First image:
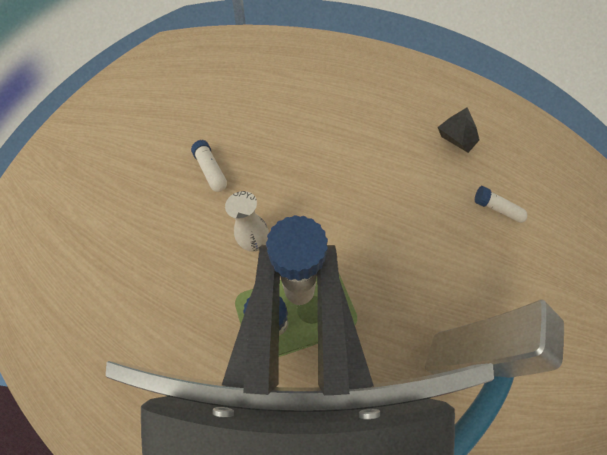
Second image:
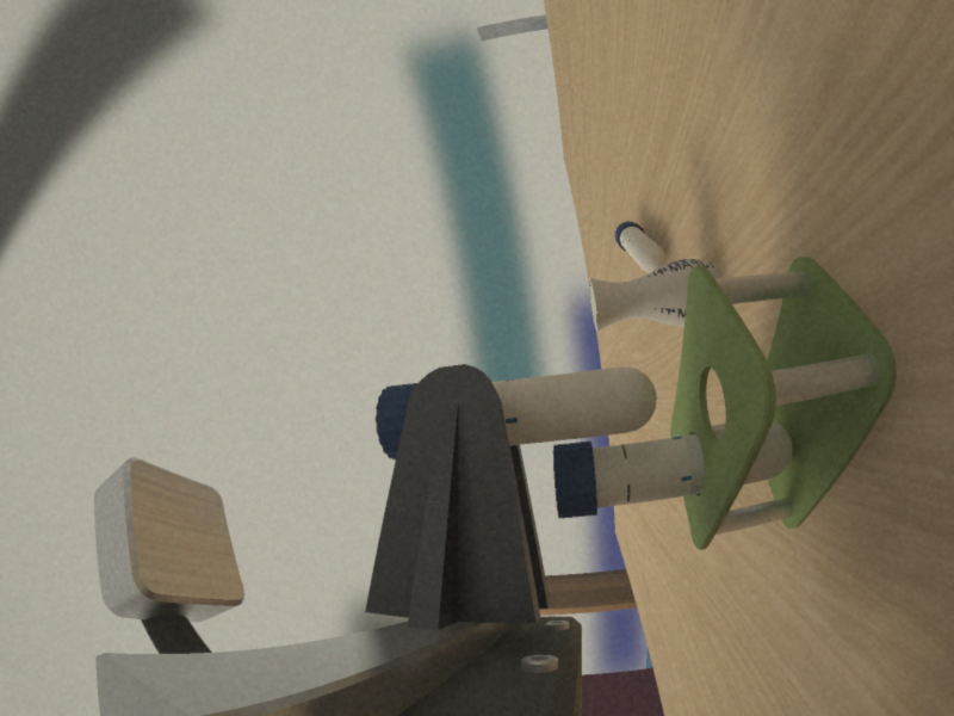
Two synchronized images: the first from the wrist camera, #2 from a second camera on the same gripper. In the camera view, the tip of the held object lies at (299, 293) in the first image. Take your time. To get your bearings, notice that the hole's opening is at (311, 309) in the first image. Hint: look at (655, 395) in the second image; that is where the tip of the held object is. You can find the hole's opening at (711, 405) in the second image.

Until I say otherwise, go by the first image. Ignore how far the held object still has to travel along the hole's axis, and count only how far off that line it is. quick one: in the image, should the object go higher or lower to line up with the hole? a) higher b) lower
b
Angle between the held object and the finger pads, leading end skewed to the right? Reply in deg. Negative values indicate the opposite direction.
0.0
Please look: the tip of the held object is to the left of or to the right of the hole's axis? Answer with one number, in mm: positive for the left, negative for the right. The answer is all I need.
5.6
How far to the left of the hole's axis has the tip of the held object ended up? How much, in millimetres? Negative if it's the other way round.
5.6
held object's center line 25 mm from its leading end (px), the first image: (298, 277)
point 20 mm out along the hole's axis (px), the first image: (313, 300)
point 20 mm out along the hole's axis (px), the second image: (605, 420)
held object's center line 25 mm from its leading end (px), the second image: (530, 410)
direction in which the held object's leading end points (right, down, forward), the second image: [0.97, -0.12, -0.22]
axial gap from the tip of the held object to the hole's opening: 9.0 mm
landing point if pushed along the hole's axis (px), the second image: (697, 389)
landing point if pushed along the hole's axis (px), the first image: (299, 298)
